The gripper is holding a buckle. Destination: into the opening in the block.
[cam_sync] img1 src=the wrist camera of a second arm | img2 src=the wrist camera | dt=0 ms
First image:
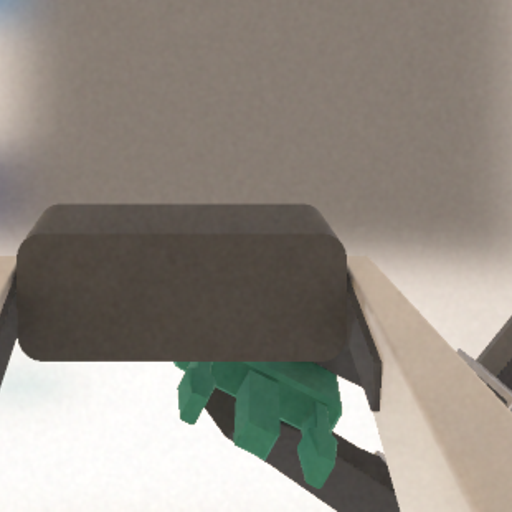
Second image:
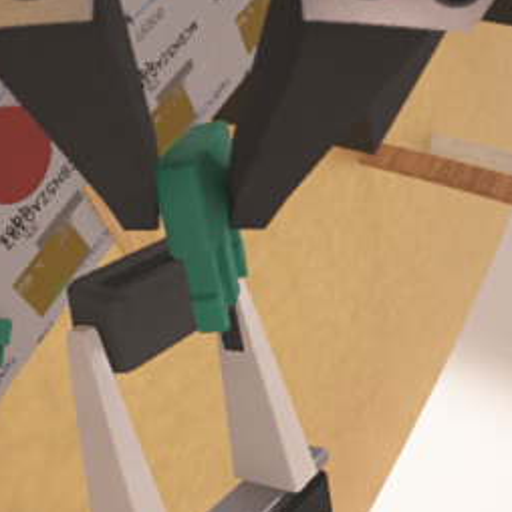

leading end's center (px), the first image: (256, 440)
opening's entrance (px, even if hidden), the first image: (205, 270)
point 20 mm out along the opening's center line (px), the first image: (202, 240)
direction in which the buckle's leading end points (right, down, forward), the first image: [-0.09, 0.16, -0.98]
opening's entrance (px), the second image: (149, 264)
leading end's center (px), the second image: (225, 300)
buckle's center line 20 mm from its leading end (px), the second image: (208, 218)
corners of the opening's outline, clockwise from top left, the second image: (95, 284), (179, 243), (198, 247), (114, 289)
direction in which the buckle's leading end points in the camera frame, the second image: [0.20, 0.86, 0.46]
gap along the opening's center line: 1 mm
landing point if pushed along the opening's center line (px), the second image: (225, 304)
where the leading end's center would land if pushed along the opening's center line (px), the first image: (257, 444)
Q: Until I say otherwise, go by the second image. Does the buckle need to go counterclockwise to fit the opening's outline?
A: No
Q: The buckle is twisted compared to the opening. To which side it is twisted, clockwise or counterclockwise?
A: Counterclockwise
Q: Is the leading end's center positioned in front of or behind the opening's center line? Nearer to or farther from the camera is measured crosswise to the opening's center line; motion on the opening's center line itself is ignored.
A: in front
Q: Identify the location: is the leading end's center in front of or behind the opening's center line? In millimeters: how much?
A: 29 mm in front
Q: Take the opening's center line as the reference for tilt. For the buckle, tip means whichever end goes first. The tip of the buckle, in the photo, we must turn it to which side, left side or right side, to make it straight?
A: left
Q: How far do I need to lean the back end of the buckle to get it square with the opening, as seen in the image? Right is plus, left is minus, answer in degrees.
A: 7.7°
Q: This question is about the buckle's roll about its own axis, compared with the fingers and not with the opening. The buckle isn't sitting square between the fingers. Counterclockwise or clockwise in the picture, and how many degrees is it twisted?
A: Clockwise, 13.3°
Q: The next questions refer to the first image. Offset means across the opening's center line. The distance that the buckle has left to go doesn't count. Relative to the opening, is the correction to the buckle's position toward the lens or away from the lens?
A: Toward the lens
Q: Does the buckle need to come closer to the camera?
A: Yes.
